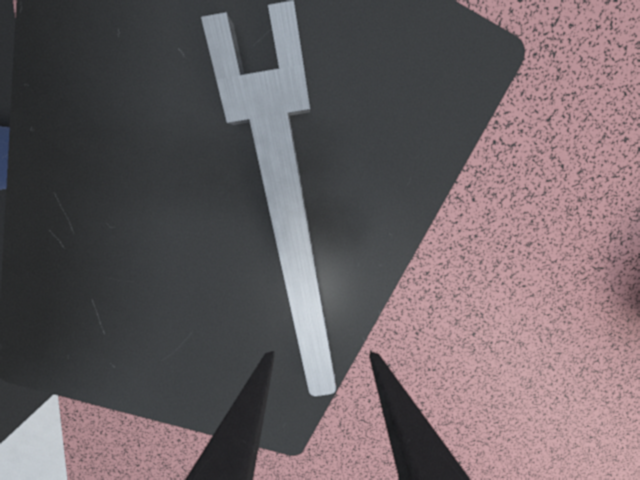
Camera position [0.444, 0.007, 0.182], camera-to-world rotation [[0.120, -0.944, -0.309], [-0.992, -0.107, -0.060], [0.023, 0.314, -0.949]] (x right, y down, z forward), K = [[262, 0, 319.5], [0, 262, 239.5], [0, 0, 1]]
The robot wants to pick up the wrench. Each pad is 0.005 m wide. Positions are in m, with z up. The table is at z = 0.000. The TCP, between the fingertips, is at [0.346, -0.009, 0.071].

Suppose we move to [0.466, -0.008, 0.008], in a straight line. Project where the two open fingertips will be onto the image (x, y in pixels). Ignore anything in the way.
[301, 117] and [382, 120]

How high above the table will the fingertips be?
0.008 m

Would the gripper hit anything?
Yes
